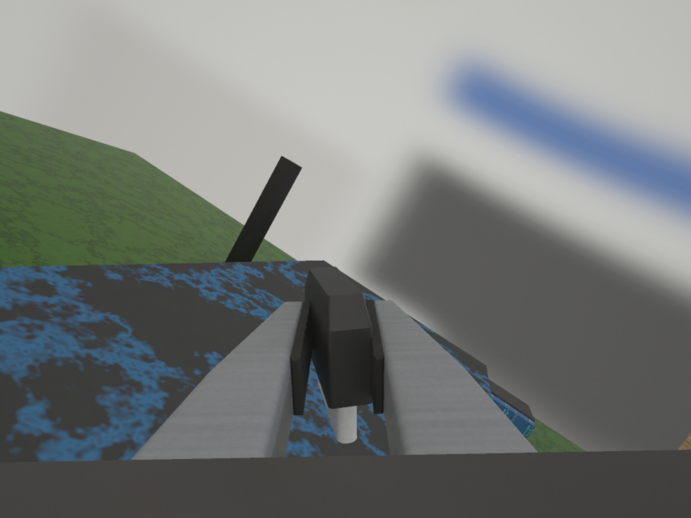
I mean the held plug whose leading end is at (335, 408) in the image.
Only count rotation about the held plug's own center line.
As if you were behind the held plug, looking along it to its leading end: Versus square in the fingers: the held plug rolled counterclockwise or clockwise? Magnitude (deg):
12° counterclockwise
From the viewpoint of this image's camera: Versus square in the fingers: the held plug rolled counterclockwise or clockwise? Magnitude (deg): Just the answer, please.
12° counterclockwise
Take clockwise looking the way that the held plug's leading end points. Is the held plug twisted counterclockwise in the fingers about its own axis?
Yes
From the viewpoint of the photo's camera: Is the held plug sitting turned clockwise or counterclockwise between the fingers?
Counterclockwise
